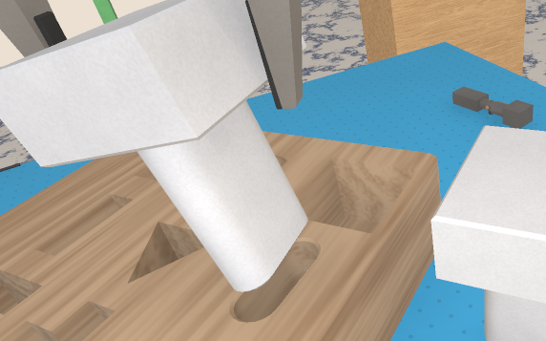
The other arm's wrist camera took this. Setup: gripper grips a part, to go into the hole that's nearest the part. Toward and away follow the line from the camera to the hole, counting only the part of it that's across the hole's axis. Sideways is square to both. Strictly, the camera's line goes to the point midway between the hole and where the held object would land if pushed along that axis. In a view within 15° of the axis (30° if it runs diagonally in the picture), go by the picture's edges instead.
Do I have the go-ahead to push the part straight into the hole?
No. Tilt the part's tail end 9° right and 8° towards the camera, pivoting on its tip. Roll it 8° clockwise, as seen from its tail end. Move the part 1.6 mm left and 1.5 mm towards the camera. Then push it straight in.
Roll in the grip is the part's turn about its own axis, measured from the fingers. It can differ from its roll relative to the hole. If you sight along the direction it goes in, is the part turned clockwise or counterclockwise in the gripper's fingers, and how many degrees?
Clockwise, 8 degrees
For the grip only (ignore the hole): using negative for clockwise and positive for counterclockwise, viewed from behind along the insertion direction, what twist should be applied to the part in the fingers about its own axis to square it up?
8°
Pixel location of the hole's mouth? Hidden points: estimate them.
(277, 275)
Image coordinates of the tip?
(273, 251)
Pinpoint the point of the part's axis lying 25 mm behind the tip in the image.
(237, 190)
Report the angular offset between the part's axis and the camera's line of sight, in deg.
59
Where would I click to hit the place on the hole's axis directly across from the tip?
(270, 256)
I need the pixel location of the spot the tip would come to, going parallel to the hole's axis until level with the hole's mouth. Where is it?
(281, 271)
